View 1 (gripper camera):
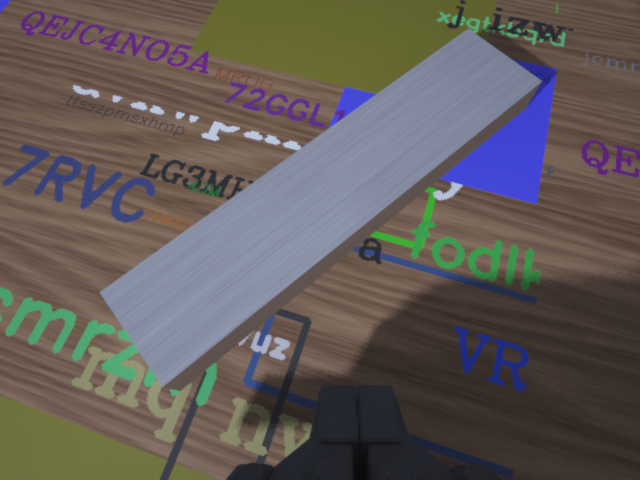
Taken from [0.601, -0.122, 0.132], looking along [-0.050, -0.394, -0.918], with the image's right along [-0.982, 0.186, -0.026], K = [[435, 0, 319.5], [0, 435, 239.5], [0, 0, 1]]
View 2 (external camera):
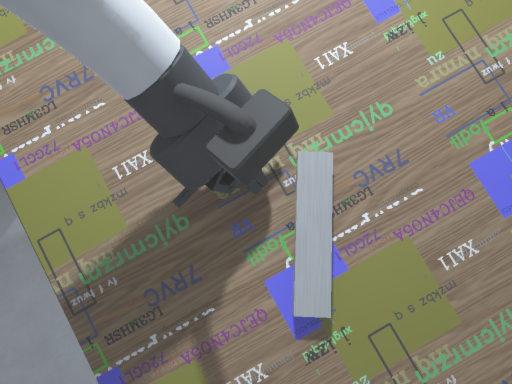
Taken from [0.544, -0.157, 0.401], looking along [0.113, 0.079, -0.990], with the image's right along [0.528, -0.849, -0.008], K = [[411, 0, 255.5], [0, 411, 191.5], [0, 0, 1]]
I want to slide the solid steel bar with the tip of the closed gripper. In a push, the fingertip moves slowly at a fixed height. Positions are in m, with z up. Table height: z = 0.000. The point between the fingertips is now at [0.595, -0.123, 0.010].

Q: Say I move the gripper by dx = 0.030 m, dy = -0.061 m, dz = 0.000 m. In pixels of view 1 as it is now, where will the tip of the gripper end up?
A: [218, 230]

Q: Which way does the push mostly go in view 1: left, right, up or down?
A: up

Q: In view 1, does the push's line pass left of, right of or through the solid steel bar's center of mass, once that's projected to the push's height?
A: Left of it

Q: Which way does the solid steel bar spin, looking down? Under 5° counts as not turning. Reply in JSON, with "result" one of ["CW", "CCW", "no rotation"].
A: {"result": "CW"}

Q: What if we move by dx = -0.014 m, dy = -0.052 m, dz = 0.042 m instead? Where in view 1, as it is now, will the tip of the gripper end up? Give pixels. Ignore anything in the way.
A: [376, 149]
